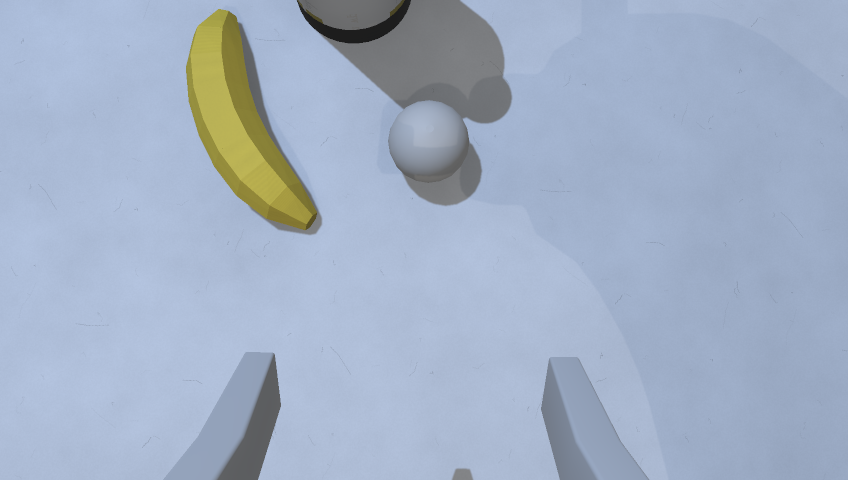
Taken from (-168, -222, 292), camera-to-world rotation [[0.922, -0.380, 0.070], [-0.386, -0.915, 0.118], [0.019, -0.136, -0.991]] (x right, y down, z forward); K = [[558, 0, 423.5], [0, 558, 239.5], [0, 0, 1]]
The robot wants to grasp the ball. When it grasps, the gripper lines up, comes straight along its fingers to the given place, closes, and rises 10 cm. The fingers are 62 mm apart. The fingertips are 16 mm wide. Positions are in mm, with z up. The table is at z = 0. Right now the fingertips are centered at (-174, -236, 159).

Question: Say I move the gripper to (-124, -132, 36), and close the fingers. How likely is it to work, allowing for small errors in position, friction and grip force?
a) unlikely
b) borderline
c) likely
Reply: b

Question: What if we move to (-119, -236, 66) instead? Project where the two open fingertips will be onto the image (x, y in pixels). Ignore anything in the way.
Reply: (462, 299) and (614, 302)

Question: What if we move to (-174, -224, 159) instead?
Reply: (260, 334) and (524, 338)

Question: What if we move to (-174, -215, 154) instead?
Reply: (253, 299) and (505, 303)

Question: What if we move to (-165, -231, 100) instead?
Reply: (342, 335) and (524, 338)

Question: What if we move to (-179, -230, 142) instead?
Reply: (271, 359) and (505, 363)

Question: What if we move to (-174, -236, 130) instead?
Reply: (303, 368) and (520, 372)

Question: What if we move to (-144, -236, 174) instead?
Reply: (398, 330) and (692, 335)

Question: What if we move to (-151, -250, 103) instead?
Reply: (400, 375) and (586, 378)
